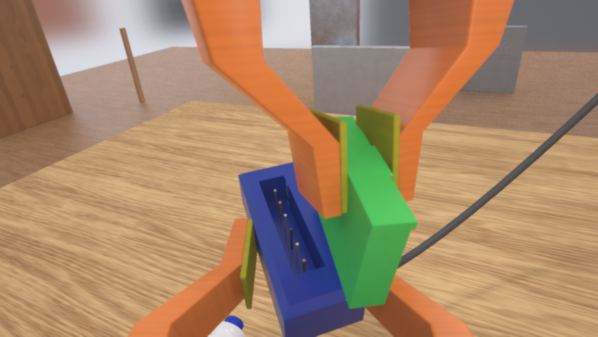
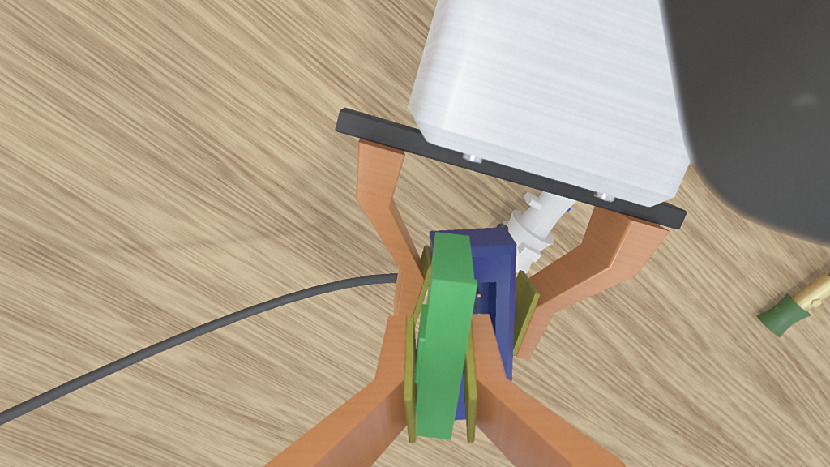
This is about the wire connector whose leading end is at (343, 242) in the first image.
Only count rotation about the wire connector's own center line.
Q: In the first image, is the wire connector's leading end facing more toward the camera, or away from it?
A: Away
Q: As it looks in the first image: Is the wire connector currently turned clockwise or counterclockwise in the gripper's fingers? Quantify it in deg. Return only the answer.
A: 8.0 deg clockwise
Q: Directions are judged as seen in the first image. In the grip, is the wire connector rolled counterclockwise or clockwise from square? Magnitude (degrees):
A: 8.0 deg clockwise
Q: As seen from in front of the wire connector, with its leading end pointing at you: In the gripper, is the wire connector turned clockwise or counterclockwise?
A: Counterclockwise
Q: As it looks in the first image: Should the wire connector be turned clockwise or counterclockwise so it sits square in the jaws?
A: Counterclockwise
